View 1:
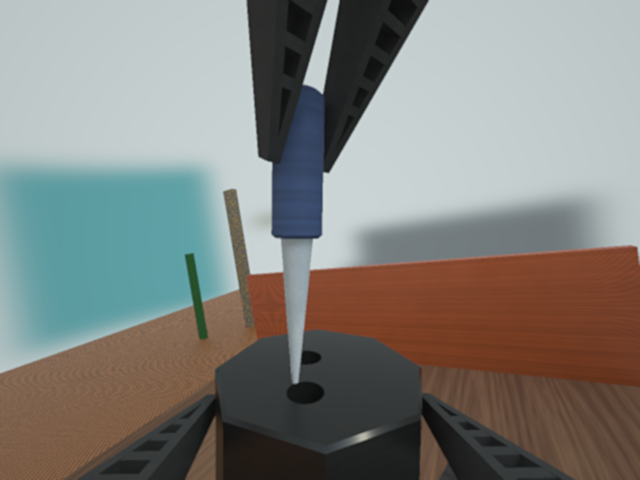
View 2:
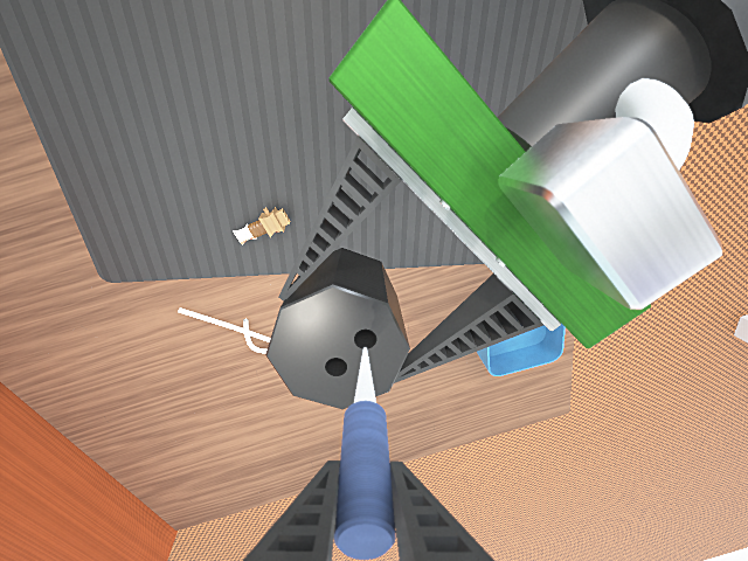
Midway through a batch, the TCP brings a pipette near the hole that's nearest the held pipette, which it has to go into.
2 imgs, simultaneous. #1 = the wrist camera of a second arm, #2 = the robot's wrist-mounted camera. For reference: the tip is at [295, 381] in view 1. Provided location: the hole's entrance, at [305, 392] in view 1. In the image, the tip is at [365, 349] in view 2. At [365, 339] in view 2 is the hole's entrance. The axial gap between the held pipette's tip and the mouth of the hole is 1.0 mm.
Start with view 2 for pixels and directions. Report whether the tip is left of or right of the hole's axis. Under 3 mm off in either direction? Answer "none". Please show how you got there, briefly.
Tip at [365, 349], hole at [365, 339]
Gap along the axis ≈ 1.0 mm
Pushed straight in, it lands at [365, 348]
Its miss has a component of 0.3 px left
Scale that way ≈ 2.06 px/mm
Offset = 0.3 / 2.06 = 0.1 mm
=> none
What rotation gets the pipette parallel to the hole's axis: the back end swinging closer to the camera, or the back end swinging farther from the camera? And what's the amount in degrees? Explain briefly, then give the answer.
If it were straight, the pipette would be seen about 32° from end-on
It's seen about 32° from end-on
Its back end leans 32 - 32 = 0°
=> 0°
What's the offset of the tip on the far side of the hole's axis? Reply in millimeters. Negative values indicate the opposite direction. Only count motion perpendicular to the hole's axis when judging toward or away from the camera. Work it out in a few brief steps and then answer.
View 2: tip at [365, 349], hole at [365, 339]
View 1: tip at [295, 381], hole at [305, 392]
Let g be the gap along the axis, d the offset away from view 2's camera, and s the offset to the right in view 2
s ≈ -0.2 mm
In view 2 it looks 4.7 mm out along the axis: 0.51 g + 0.86 d = 4.7
In view 1 it looks 2.8 mm out along the axis: 0.85 g + 0.39 d - 0.35 s = 2.8
Solving: g = 1.0 mm, d = 4.9 mm
=> 4.9
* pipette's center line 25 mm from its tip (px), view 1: [296, 300]
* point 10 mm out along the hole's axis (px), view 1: [305, 358]
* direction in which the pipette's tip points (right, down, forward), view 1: [-0.02, 1.00, 0.05]
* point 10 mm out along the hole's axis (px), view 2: [365, 350]
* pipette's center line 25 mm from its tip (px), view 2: [365, 382]
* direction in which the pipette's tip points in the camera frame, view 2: [-0.03, -0.35, 0.94]
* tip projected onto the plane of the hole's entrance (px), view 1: [295, 384]
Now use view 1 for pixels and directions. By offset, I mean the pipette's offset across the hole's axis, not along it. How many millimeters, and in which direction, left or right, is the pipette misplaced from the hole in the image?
3.1 mm, left
